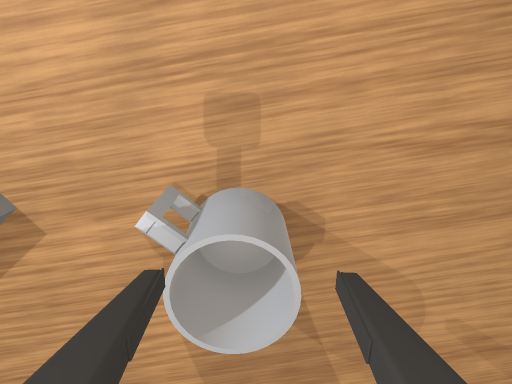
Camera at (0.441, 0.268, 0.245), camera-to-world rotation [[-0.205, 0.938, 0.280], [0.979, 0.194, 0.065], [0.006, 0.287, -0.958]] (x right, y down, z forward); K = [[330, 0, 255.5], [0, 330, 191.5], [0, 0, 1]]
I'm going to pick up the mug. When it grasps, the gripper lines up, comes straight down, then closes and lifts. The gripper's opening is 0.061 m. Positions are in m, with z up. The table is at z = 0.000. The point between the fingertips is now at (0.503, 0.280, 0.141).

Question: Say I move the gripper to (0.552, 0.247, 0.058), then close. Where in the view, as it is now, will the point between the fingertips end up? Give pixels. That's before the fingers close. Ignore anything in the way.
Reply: (184, 264)

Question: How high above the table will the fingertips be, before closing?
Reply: 0.058 m

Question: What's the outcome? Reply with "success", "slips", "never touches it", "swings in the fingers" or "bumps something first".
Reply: success

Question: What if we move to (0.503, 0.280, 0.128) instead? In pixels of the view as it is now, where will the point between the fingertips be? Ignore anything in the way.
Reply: (250, 260)

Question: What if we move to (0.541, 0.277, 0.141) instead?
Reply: (222, 361)

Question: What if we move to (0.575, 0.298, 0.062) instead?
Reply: (256, 312)

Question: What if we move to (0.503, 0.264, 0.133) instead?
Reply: (208, 259)

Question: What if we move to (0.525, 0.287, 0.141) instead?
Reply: (256, 330)

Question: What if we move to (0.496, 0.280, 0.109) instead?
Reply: (254, 225)

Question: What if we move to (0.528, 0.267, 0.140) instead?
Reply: (203, 326)

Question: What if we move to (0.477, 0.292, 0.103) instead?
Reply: (288, 185)
